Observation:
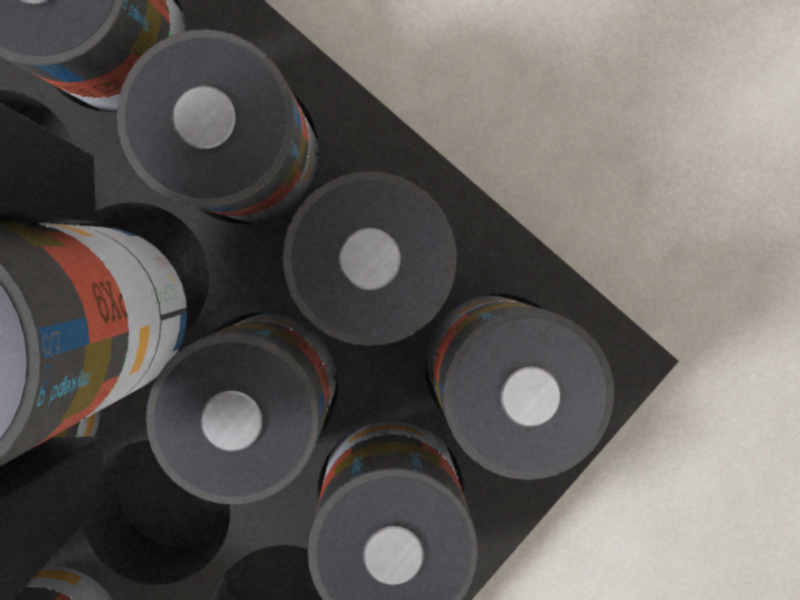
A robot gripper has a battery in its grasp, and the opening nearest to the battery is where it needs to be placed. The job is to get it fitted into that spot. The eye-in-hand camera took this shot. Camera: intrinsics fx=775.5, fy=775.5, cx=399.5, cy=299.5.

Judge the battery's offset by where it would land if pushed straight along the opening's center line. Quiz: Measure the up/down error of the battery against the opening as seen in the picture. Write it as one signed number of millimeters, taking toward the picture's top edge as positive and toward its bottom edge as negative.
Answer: -5.0 mm
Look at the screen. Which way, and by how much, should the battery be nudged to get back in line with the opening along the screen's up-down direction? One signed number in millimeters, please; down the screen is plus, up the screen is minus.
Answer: -5.0 mm
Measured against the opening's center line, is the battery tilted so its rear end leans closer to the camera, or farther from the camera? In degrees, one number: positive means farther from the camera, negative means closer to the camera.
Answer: 1
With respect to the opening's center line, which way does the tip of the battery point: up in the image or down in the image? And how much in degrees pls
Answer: Up, 1°
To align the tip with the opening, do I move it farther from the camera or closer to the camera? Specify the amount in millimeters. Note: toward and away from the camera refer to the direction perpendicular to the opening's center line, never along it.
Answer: Farther, 2.8 mm
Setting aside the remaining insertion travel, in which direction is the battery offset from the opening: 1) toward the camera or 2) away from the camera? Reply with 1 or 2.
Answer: 1
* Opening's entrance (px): (133, 277)
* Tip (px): (103, 311)
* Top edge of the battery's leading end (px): (90, 228)
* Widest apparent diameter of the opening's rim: 152 px
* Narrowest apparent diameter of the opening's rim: 148 px
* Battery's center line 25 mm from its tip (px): (26, 328)
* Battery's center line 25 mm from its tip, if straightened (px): (29, 325)
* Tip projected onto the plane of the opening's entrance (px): (152, 302)
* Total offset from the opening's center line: 5.8 mm
